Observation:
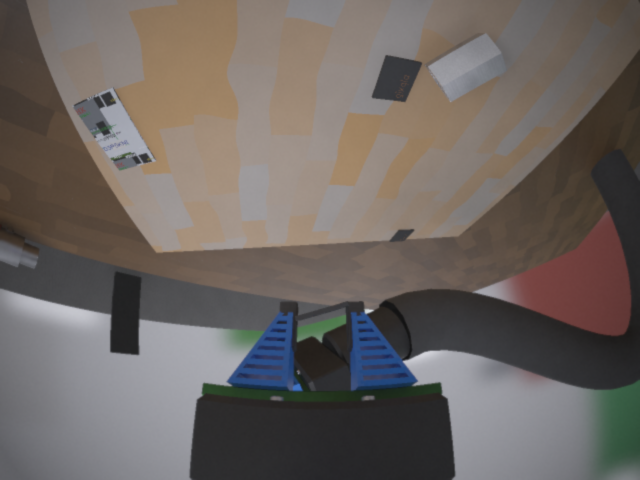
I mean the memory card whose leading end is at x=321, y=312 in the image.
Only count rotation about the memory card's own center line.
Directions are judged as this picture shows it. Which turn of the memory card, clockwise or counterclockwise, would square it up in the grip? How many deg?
16 degrees clockwise
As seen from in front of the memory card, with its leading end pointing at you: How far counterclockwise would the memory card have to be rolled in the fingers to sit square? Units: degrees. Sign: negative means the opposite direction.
16
